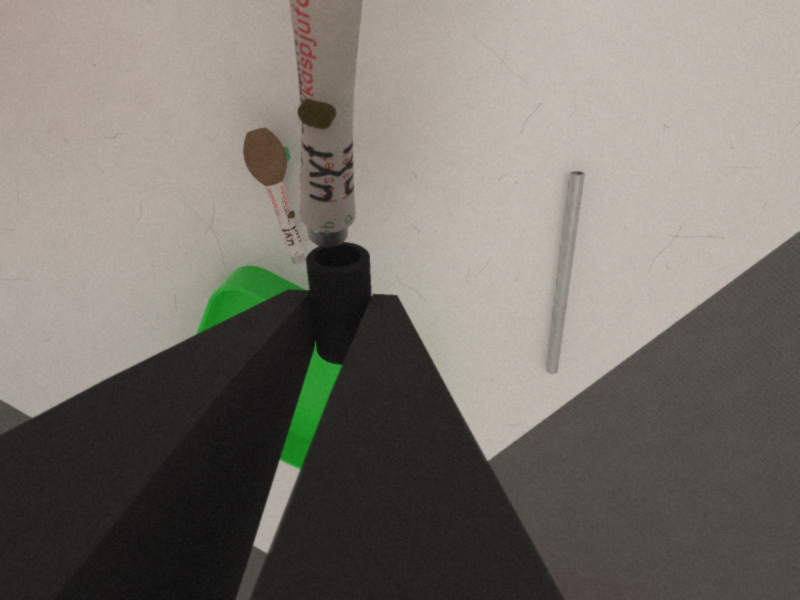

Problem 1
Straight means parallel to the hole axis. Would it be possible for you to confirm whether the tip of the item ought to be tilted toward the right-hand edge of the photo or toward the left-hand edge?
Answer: It ought to be tilted toward the right-hand edge.
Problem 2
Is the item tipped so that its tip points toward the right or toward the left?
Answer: Its tip points toward the left.
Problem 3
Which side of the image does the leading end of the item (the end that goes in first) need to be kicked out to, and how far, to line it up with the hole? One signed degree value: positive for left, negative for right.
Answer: -4°
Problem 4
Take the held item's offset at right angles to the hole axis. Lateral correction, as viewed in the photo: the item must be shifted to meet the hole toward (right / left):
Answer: Right
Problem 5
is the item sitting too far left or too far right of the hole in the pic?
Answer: too far left
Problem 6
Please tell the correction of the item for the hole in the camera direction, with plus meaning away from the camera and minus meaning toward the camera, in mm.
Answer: -3 mm
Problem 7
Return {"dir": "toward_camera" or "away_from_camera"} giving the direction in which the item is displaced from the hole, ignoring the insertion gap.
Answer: {"dir": "away_from_camera"}
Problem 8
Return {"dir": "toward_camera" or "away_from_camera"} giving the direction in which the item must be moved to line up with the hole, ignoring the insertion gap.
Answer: {"dir": "toward_camera"}
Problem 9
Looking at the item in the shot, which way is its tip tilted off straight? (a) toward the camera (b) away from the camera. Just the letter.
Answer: b
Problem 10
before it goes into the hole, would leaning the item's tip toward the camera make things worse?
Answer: no
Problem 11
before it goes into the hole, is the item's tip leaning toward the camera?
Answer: no
